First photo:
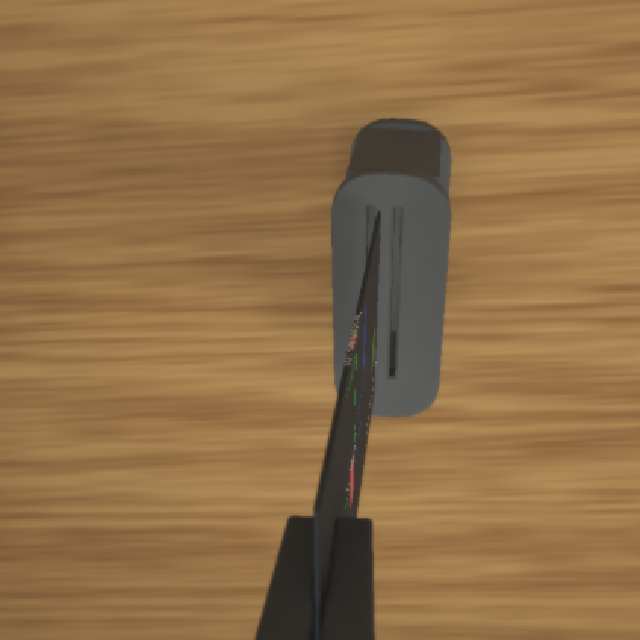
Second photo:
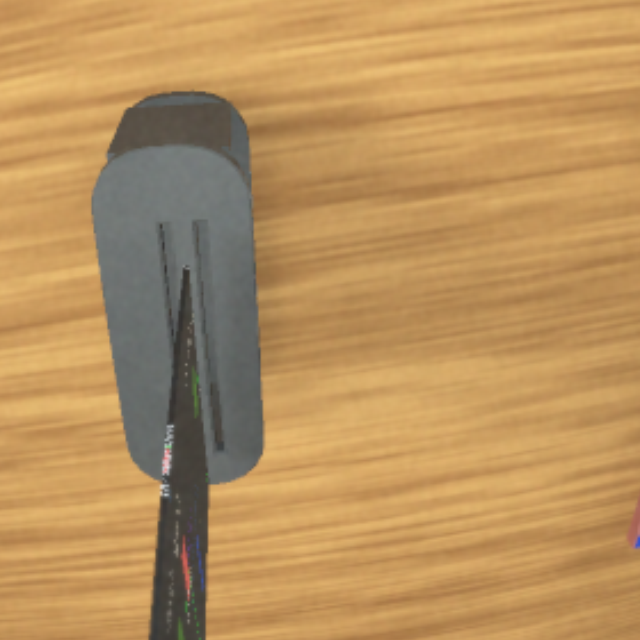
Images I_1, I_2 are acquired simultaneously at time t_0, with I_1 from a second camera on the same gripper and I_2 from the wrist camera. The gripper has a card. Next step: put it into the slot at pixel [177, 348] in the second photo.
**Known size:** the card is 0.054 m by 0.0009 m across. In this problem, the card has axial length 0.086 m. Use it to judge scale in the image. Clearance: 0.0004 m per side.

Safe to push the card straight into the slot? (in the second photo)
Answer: Not yet. Swing the card's back end 3 deg to the near side, pivoting on its leading end. Shift the card 4.6 mm left and 2.7 mm to the near side. Then guide it straight in.
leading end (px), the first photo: [376, 306]
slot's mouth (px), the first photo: [394, 298]
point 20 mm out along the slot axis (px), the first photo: [387, 347]
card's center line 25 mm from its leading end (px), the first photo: [365, 369]
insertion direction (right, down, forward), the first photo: [0.03, -0.45, 0.89]
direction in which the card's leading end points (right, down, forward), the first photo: [0.03, -0.40, 0.92]
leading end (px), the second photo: [197, 385]
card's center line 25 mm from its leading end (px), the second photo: [192, 471]
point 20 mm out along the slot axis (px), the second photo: [171, 406]
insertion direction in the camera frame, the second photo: [-0.06, -0.45, 0.89]
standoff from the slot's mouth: 8.4 mm
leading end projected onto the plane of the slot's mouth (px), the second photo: [198, 361]
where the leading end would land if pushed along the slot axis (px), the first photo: [379, 287]
